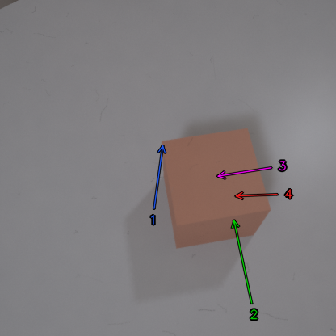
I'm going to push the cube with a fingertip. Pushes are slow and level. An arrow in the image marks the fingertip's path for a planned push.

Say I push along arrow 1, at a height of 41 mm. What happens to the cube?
It slides, and turns clockwise by about 10° (seen from above).
